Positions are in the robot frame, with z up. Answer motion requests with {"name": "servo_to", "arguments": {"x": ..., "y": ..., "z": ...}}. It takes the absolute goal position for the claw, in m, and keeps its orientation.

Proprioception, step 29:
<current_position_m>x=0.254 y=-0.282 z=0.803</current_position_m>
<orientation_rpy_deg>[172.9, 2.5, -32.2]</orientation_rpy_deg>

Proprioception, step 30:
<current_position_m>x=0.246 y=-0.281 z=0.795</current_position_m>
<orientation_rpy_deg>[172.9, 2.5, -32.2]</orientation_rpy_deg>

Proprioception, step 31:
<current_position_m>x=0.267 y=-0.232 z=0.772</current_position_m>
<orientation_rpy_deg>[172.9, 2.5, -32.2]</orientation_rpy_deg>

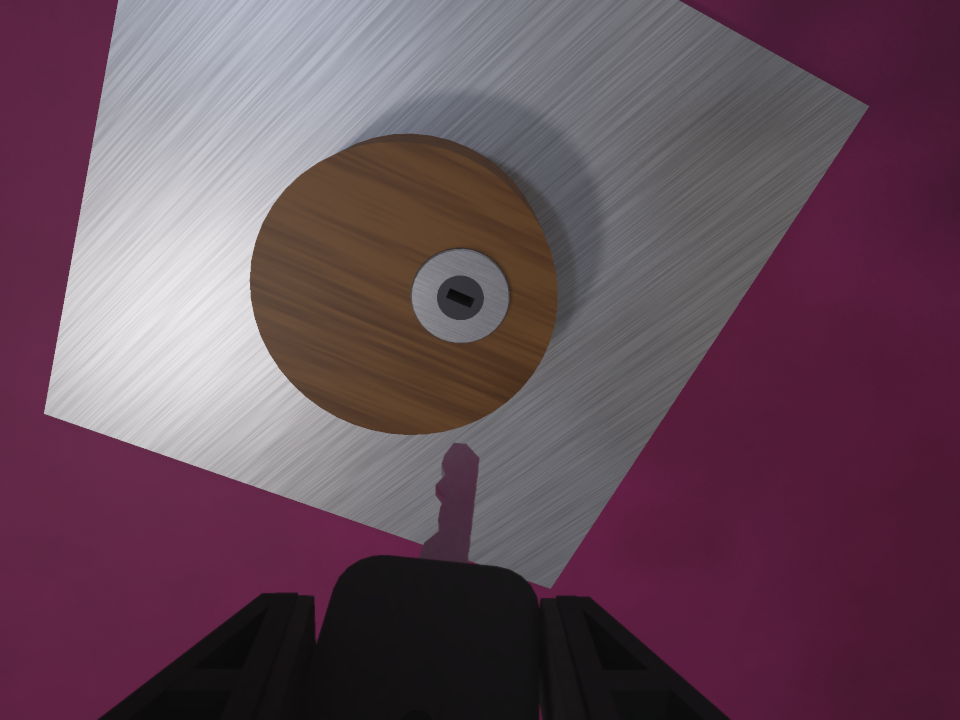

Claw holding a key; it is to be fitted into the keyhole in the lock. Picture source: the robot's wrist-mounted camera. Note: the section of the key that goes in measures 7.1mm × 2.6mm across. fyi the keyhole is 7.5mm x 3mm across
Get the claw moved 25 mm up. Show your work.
Now at x=0.267 y=-0.232 z=0.772
Move by x=0.000 y=0.000 z=0.025
x: 0.267 + 0.000 = 0.267
y: -0.232 + 0.000 = -0.232
z: 0.772 + 0.025 = 0.797
So: {"name": "servo_to", "arguments": {"x": 0.267, "y": -0.232, "z": 0.797}}
